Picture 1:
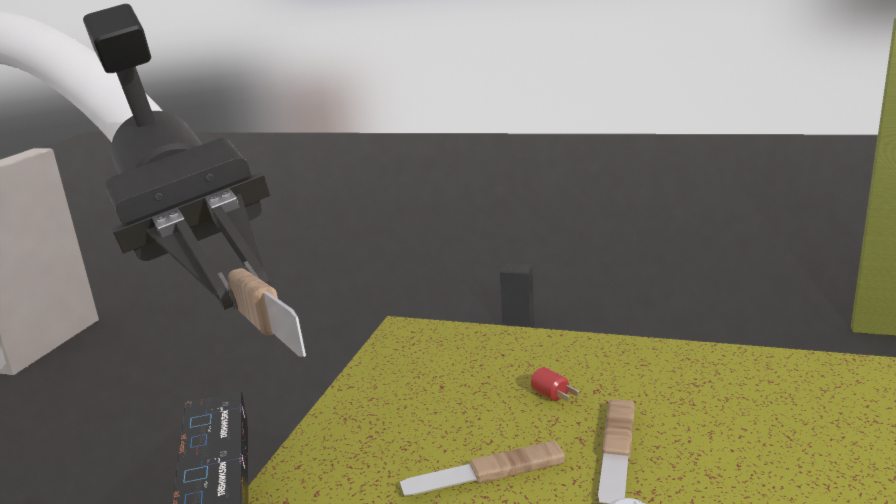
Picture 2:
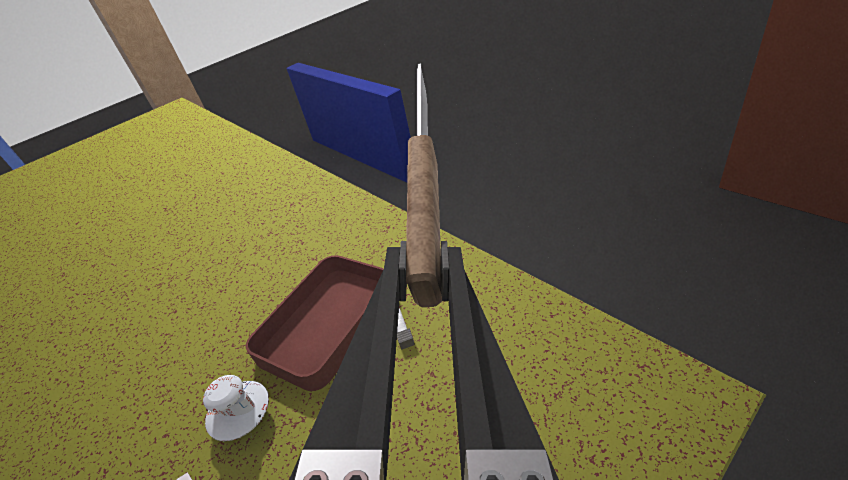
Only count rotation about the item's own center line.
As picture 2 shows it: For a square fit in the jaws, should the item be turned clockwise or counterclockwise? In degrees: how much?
Clockwise, 10°
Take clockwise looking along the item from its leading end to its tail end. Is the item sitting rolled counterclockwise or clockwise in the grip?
Clockwise
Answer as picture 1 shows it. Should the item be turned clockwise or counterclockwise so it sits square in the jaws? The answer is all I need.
Counterclockwise
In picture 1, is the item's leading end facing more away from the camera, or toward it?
Toward
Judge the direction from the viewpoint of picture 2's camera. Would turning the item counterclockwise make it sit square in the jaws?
No
